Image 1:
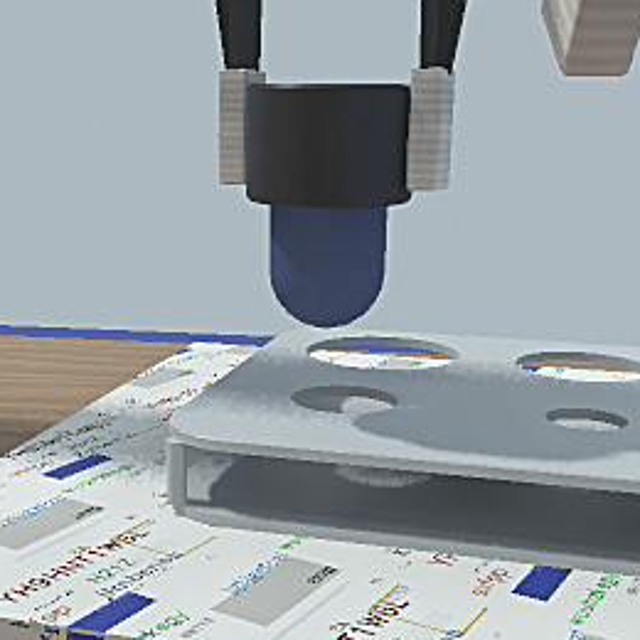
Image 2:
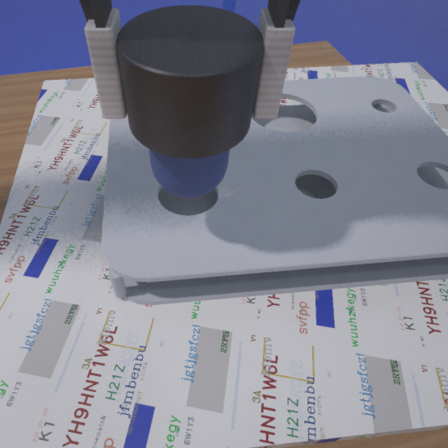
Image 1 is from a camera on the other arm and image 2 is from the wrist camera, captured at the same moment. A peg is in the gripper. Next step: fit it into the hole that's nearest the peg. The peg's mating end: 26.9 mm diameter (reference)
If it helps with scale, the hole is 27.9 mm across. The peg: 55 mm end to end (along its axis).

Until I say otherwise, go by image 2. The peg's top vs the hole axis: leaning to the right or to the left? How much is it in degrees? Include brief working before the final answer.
Tip at (189, 185)
50 mm back along its center line: (190, 53)
If it were straight, that would be at (188, 50)
The difference has a component of 1.2 px to the right
At about 3.74 px/mm, that's 1.2 / 3.74 = 0.3 mm
Its top leans asin(0.3 / 50) = 0° that way
Final answer: 0°
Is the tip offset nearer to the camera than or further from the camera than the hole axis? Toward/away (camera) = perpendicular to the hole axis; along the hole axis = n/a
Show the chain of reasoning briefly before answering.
Image 2: tip at (189, 185), hole at (188, 192)
Image 1: tip at (325, 325), hole at (344, 398)
Let g be the gap along the axis, d the offset away from image 2's camera, and s the offset to the right in image 2
s ≈ 0.4 mm
In image 2 it looks 2.5 mm out along the axis: 0.71 g + 0.7 d = 2.5
In image 1 it looks 17.2 mm out along the axis: 0.97 g + 0.25 d - 0.07 s = 17.2
Solving: g = 22.8 mm, d = -19.6 mm
Final answer: Nearer
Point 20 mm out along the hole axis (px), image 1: (347, 322)
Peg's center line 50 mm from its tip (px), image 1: (330, 107)
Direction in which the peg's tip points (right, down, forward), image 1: [0.00, 0.96, 0.29]
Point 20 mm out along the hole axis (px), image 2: (187, 158)
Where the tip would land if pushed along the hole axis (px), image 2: (189, 225)
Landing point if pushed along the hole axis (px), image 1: (323, 418)
